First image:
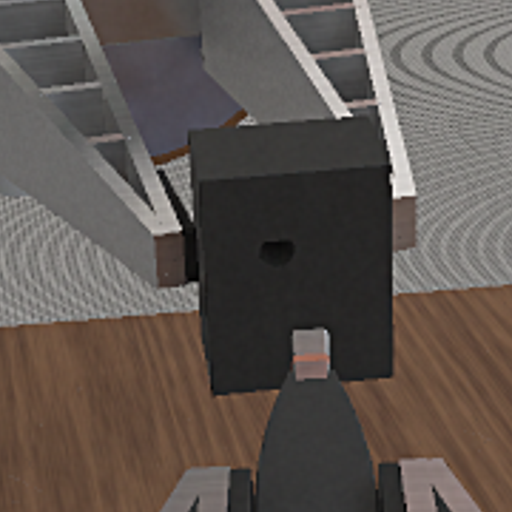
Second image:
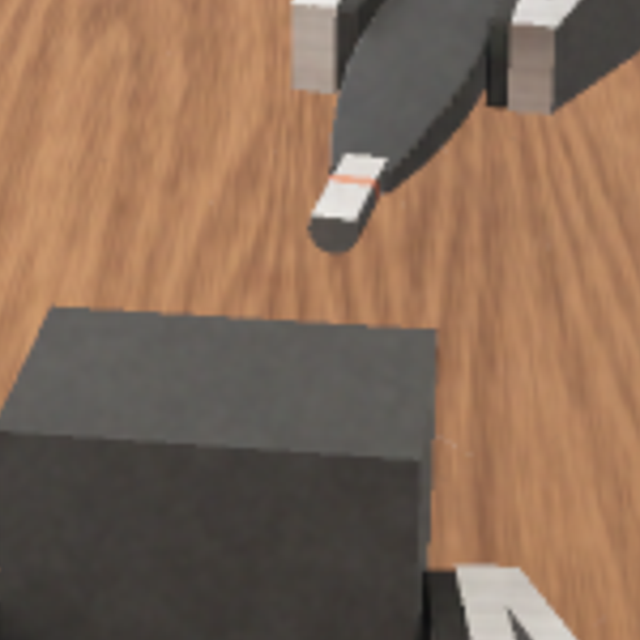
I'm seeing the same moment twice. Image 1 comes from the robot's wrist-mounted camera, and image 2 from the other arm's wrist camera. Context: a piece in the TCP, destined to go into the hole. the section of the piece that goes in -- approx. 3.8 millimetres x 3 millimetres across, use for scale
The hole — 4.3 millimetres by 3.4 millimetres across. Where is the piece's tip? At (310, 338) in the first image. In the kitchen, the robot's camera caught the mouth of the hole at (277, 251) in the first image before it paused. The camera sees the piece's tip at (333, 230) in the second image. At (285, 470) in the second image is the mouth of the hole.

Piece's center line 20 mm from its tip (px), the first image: (313, 436)
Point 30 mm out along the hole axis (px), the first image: (314, 376)
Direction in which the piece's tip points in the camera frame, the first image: [-0.03, -0.38, 0.93]
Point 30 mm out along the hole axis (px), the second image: (333, 267)
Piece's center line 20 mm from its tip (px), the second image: (391, 121)
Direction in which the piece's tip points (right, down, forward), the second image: [-0.27, 0.42, -0.87]
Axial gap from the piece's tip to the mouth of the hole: 28.3 mm
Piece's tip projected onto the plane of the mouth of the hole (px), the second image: (287, 417)
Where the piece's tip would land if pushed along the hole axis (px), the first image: (275, 223)

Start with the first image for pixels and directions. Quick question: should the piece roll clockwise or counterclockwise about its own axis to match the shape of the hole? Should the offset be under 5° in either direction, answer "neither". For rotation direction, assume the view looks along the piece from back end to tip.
neither

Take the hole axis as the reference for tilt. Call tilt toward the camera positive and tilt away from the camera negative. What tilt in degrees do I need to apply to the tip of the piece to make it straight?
+4°

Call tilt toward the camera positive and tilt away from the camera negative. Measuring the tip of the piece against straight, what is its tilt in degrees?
-4°

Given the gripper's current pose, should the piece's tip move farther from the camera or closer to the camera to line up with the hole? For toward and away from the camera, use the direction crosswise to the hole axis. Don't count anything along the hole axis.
Farther

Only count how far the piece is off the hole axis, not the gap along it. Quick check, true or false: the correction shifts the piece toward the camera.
False

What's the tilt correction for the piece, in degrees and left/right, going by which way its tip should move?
7° left
